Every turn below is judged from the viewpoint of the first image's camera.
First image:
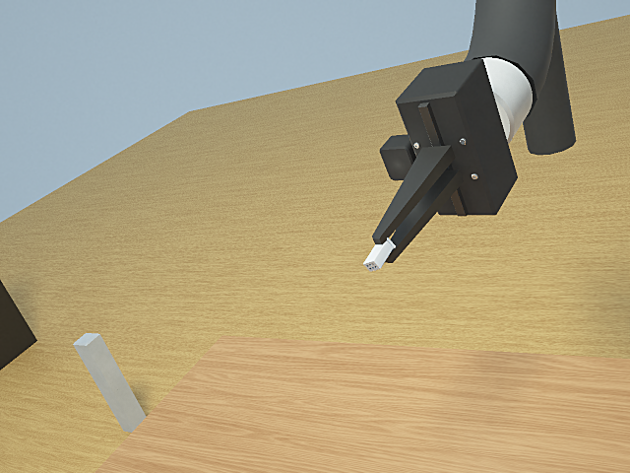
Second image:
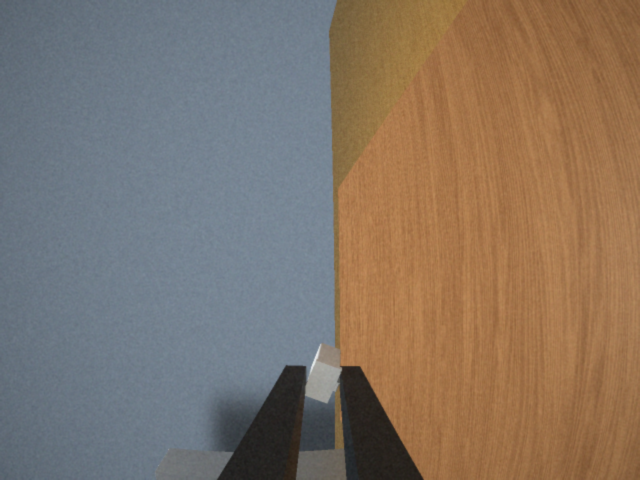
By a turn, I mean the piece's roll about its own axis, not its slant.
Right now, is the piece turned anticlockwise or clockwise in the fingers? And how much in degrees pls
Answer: 20° anticlockwise
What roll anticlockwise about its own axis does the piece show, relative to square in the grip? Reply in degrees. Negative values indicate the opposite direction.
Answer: 20
